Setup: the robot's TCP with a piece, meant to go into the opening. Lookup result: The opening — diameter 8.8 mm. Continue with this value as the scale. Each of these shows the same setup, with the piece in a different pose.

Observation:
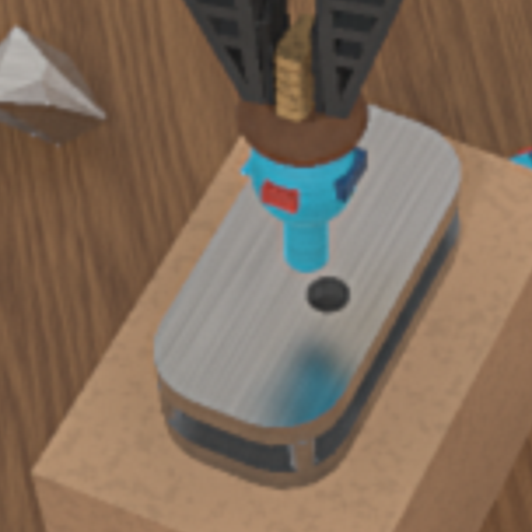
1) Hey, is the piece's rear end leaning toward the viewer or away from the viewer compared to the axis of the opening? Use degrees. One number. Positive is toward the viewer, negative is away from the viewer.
-5
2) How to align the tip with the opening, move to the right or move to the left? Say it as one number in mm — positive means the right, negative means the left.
+3.6
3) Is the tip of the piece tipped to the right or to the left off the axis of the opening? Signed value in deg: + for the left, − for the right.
+2
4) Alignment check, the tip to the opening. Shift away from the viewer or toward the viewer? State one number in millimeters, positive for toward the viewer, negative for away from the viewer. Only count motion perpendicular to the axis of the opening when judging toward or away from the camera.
-3.1
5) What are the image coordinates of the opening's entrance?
[328, 294]
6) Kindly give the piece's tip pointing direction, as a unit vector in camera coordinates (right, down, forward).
[-0.09, 0.57, 0.82]
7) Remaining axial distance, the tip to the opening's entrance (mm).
17.4 mm

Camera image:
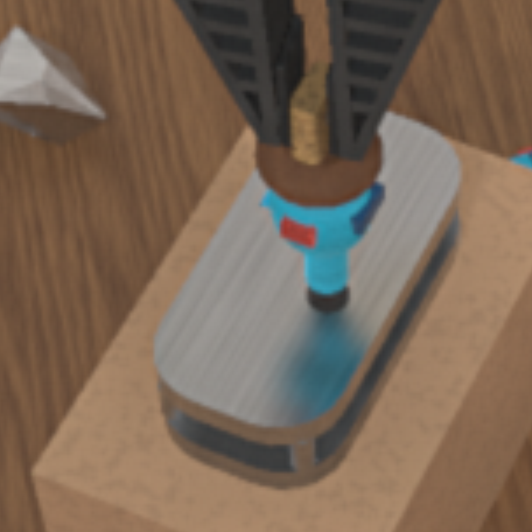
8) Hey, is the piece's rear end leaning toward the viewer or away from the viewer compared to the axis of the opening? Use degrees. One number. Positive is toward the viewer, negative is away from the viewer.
0
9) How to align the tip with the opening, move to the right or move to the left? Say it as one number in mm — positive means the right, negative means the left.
0.0
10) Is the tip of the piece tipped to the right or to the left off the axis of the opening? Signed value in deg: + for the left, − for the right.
0
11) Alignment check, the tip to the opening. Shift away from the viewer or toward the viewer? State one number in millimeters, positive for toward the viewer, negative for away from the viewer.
0.0
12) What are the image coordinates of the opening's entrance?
[328, 294]
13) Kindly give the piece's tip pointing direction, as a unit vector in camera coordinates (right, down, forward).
[-0.07, 0.49, 0.87]
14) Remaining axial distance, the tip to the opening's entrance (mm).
6.1 mm

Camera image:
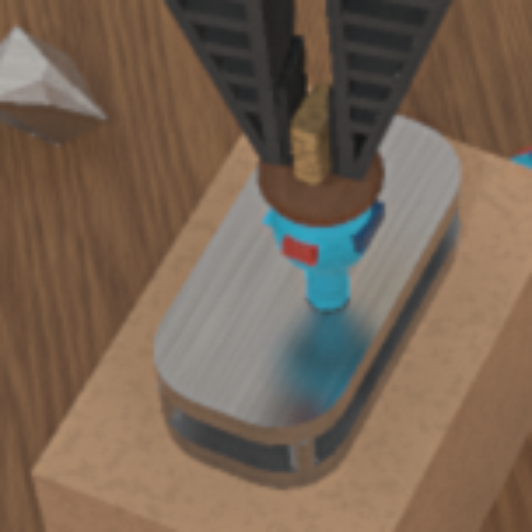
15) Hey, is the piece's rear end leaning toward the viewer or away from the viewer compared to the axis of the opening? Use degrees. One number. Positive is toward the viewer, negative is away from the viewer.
0
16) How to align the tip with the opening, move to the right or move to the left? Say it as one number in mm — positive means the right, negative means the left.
0.0
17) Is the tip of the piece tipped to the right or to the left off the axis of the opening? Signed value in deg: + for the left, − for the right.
0
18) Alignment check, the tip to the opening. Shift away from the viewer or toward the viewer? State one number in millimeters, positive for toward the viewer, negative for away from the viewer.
0.0
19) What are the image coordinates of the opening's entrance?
[328, 294]
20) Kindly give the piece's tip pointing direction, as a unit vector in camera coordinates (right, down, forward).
[-0.07, 0.49, 0.87]
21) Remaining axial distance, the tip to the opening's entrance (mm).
0.4 mm

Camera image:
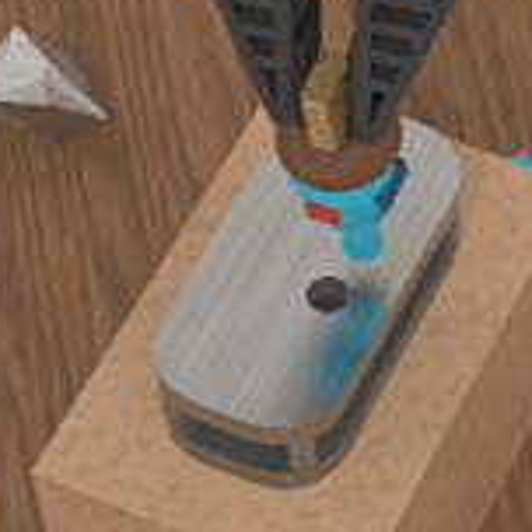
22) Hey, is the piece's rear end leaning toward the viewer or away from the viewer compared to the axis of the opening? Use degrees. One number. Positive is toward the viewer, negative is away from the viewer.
+5
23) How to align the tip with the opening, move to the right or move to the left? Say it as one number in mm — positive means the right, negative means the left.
-7.2
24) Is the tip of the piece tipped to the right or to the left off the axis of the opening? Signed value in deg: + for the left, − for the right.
-5
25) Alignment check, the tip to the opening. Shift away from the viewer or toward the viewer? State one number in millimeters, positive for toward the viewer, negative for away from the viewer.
+5.7
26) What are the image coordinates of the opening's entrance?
[328, 294]
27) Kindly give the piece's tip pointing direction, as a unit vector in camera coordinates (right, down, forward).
[0.01, 0.42, 0.91]
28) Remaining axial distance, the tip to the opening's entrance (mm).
8.0 mm
